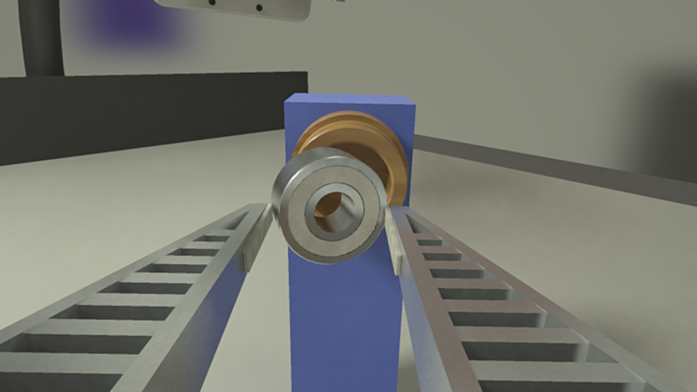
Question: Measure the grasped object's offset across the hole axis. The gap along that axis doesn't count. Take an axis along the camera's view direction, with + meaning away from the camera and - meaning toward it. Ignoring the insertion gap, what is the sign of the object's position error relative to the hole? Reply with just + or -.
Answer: -
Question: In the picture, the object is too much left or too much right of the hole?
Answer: Too much left
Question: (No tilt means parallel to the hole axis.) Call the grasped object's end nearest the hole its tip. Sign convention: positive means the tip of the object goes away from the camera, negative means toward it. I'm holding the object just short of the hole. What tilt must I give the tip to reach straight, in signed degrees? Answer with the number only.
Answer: -3
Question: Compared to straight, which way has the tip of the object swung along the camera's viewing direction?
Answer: Away from the camera
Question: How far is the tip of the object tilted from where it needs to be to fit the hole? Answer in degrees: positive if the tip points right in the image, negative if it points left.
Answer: -17°
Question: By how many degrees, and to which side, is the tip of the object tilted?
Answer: 17° to the left
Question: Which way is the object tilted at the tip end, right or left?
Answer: Left
